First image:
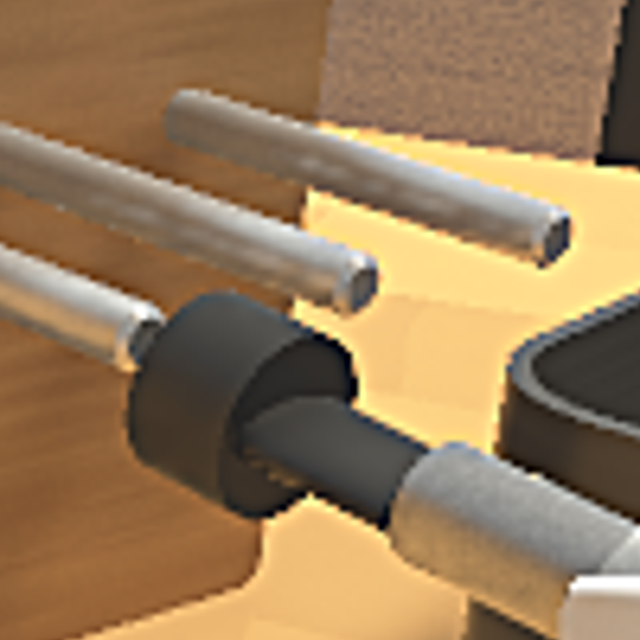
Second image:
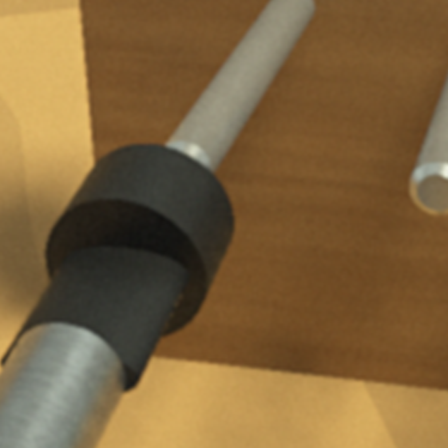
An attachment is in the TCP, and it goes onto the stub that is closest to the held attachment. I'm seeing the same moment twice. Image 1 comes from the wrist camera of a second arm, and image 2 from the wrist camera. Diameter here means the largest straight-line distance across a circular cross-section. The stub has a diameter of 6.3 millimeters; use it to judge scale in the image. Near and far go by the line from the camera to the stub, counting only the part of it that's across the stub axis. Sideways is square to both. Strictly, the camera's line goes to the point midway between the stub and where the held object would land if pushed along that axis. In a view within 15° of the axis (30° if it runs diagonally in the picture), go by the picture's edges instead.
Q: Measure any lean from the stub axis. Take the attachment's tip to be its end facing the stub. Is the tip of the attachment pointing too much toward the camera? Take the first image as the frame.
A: Yes

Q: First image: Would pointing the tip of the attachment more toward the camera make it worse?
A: Yes

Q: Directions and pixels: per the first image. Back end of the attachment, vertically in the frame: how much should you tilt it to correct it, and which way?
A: 3°, up

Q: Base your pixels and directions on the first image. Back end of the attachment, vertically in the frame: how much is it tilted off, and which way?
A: 3°, down
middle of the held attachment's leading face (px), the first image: (193, 381)
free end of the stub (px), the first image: (146, 341)
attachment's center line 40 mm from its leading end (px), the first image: (547, 559)
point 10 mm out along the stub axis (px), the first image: (225, 374)
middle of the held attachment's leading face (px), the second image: (158, 211)
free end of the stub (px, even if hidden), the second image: (181, 170)
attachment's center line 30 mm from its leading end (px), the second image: (61, 385)
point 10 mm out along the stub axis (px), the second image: (153, 212)
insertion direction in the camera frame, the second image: [0.23, -0.42, 0.88]
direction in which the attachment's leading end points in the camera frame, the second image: [0.21, -0.48, 0.85]
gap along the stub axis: 6.9 mm
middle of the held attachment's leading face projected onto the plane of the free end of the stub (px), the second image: (177, 182)
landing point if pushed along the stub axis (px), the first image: (140, 359)

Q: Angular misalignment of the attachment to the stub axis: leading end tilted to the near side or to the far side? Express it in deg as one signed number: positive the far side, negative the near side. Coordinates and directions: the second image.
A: -3
